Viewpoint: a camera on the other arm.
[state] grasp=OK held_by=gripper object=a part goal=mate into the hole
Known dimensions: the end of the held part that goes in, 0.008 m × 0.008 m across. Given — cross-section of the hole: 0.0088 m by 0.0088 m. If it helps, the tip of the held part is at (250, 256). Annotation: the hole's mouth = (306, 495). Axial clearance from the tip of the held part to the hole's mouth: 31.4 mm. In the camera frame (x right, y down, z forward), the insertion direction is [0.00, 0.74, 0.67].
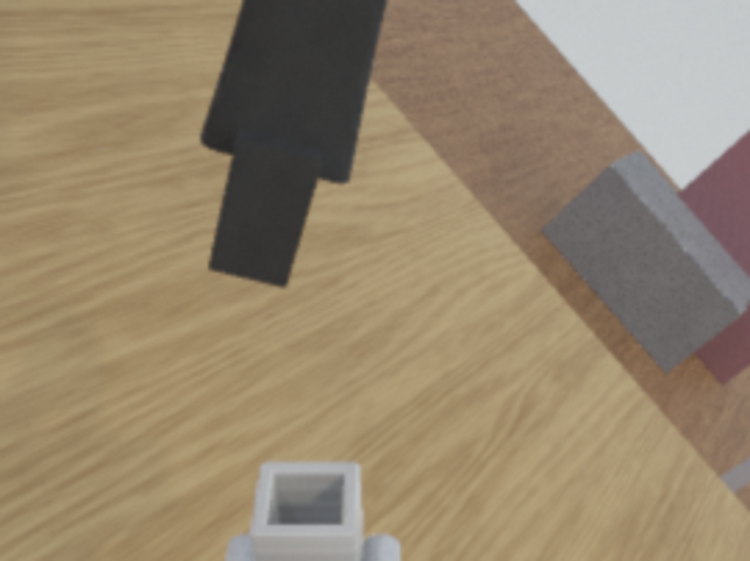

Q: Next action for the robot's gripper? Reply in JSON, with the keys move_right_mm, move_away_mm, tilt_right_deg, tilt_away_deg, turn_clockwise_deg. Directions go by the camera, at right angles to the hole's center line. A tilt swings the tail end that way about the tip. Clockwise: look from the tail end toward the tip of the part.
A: {"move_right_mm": 3.1, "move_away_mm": -4.2, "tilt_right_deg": -17, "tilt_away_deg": 7, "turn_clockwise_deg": 1}
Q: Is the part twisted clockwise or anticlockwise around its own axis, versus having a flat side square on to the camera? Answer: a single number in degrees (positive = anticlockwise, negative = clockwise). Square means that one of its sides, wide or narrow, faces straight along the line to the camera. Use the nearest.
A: 3.1
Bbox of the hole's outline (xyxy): [266, 470, 344, 522]
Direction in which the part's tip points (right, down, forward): [-0.31, 0.66, 0.69]
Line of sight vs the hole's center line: 45.0°
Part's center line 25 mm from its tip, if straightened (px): (220, 11)
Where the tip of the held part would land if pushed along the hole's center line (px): (277, 475)
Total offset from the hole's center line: 5.2 mm
